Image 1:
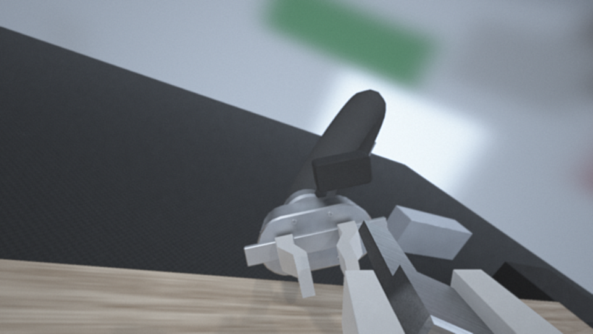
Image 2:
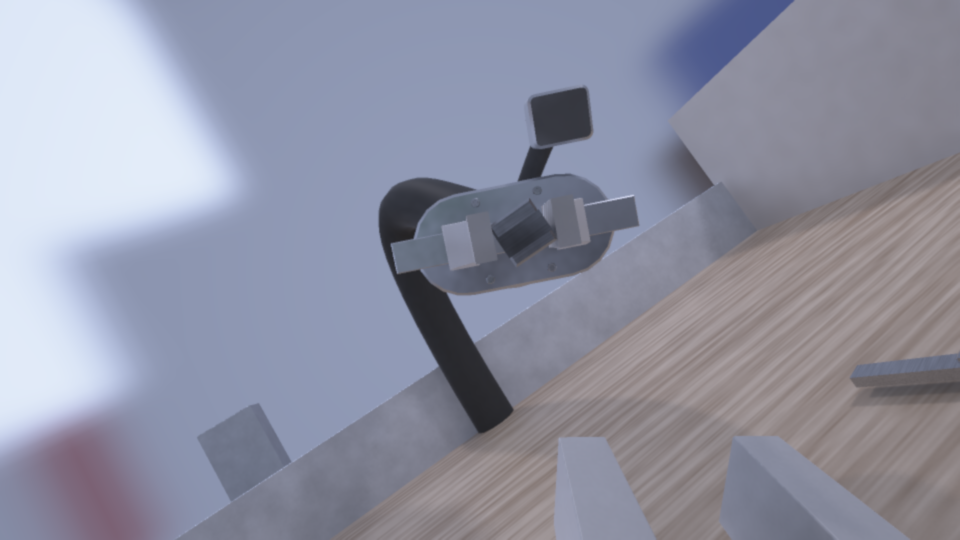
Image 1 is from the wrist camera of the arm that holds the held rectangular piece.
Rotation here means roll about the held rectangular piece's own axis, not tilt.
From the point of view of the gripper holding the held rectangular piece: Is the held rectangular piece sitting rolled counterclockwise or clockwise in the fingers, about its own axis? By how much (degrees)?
24° clockwise
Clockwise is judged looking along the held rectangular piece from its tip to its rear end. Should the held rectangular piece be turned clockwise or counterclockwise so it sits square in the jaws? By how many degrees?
24° clockwise
